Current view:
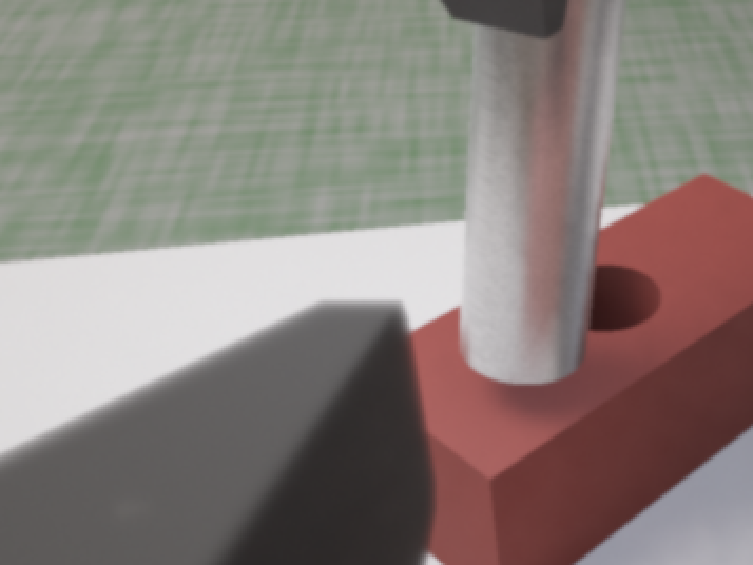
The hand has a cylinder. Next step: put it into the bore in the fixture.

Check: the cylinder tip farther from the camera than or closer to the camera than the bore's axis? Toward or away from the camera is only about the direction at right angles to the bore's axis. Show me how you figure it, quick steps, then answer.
Tip at (523, 346), bore at (605, 297)
Gap along the axis ≈ 8.4 mm
Pushed straight in, it lands at (525, 377)
Its miss has a component of 76.2 px closer to the camera
Scale that way ≈ 2.82 px/mm
Offset = 76.2 / 2.82 = 27.0 mm
=> closer
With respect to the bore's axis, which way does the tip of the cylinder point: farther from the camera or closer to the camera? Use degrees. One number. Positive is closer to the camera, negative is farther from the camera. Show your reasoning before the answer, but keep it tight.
If it were straight, the cylinder would be seen about 51° from end-on
It's seen about 55° from end-on
Its back end leans 55 - 51 = 4° farther from the camera, so its tip points closer to the camera
=> 4
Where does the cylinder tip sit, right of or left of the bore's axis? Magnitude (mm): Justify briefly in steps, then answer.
Tip at (523, 346), bore at (605, 297)
Gap along the axis ≈ 8.4 mm
Pushed straight in, it lands at (525, 377)
Its miss has a component of 82.9 px left
Scale that way ≈ 4.57 px/mm
Offset = 82.9 / 4.57 = 18.1 mm
=> 18.1 mm left
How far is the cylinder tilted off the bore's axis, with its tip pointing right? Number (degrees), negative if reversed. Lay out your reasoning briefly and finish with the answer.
Tip at (523, 346)
50 mm back along its center line: (541, 122)
If it were straight, that would be at (507, 130)
The difference has a component of 34.3 px right
At about 5.55 px/mm, that's 34.3 / 5.55 = 6.2 mm
Its back end leans asin(6.2 / 50) = 7° that way, so its tip points left
=> -7
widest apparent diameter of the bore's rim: 113 px
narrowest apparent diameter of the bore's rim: 67 px
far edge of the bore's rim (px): (602, 264)
